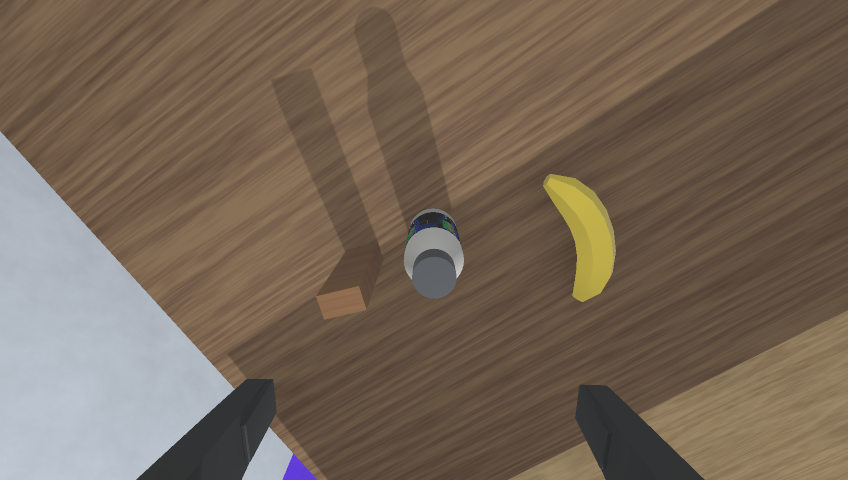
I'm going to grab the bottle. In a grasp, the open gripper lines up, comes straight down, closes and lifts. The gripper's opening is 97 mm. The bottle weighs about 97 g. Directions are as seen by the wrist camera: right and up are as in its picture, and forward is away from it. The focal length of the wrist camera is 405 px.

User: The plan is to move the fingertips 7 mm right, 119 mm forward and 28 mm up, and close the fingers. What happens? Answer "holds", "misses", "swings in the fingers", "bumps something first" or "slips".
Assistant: misses

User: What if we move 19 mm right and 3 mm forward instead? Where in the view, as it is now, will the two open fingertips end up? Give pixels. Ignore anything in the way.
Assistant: (335, 391) and (630, 397)

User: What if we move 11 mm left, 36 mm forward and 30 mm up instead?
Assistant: (281, 289) and (518, 292)

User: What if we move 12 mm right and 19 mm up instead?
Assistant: (313, 336) and (615, 341)

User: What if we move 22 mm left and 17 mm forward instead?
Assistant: (231, 377) and (498, 382)

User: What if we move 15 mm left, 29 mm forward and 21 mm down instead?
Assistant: (263, 419) and (509, 424)

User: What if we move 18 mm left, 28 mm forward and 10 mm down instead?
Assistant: (254, 393) and (502, 398)
